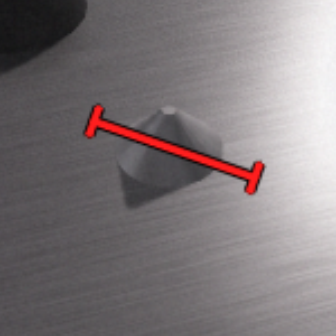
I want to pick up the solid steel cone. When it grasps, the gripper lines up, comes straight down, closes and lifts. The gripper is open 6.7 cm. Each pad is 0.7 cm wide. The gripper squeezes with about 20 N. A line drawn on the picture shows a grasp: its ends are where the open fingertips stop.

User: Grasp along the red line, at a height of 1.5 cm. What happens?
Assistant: The fingers miss it, and close on air.
